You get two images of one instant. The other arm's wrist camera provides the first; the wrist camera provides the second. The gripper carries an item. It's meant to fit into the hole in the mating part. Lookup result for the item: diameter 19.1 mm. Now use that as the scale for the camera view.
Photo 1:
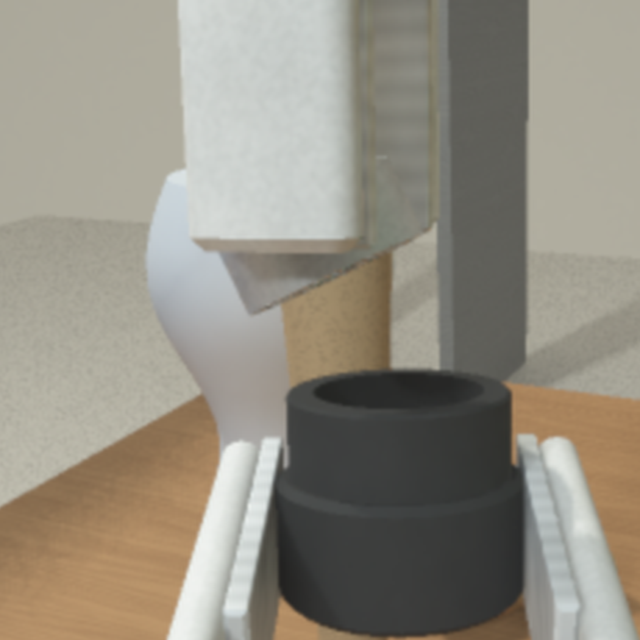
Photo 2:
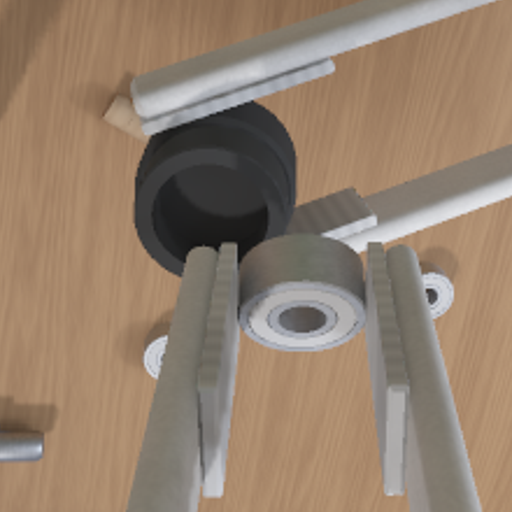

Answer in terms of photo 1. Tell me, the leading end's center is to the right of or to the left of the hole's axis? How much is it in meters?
Left, 0.0064 m
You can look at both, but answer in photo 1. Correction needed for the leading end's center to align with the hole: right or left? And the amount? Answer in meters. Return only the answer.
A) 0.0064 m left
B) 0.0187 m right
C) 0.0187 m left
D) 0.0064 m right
D
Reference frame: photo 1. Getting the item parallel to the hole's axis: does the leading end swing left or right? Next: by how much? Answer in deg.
Left, 24°
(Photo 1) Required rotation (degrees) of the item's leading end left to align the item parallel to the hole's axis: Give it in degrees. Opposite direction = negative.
24
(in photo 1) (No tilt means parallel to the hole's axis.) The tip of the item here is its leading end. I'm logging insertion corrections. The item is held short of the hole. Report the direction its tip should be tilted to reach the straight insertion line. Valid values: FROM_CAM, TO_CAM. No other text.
FROM_CAM
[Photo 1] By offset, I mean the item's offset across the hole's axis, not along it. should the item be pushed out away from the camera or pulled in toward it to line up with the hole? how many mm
pushed out away from the camera, 14.0 mm
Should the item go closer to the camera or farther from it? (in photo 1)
Farther
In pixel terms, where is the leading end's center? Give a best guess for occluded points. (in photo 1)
[336, 275]
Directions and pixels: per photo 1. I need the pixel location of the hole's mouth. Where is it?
[398, 389]
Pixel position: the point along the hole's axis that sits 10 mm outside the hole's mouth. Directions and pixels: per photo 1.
[397, 303]
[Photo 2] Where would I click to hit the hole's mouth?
[210, 218]
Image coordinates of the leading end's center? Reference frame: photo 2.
[301, 271]
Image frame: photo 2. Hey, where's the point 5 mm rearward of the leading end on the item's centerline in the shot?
[302, 299]
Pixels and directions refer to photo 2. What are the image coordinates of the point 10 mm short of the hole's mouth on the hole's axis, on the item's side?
[204, 246]
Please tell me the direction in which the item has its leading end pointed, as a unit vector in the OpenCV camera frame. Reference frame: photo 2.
[-0.02, -0.73, 0.68]
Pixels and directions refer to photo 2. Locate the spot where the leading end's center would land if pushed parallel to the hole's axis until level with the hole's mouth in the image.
[301, 228]
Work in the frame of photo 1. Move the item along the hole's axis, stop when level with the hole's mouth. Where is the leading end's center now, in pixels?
[340, 419]
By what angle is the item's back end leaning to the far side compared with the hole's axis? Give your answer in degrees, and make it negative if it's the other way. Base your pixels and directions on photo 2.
25
